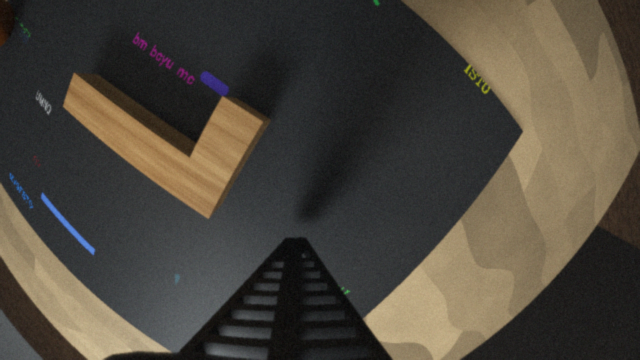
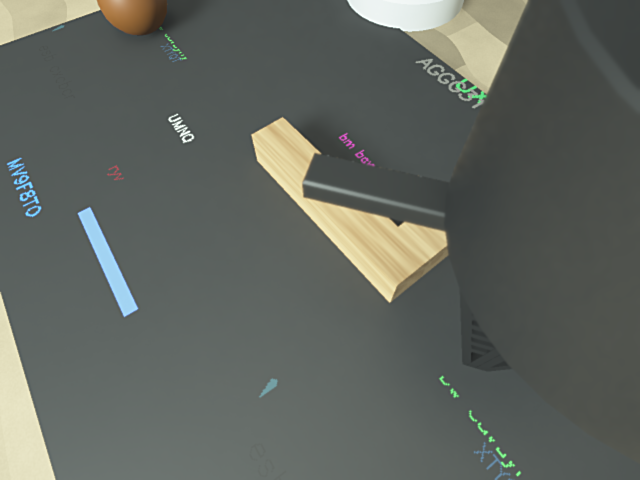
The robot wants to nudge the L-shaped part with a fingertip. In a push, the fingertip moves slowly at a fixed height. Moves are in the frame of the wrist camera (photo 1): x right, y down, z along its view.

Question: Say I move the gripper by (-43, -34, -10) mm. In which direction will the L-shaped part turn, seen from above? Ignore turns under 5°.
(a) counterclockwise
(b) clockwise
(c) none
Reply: c

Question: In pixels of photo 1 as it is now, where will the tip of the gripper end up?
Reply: (205, 172)

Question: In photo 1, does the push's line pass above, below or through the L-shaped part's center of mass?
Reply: Through it
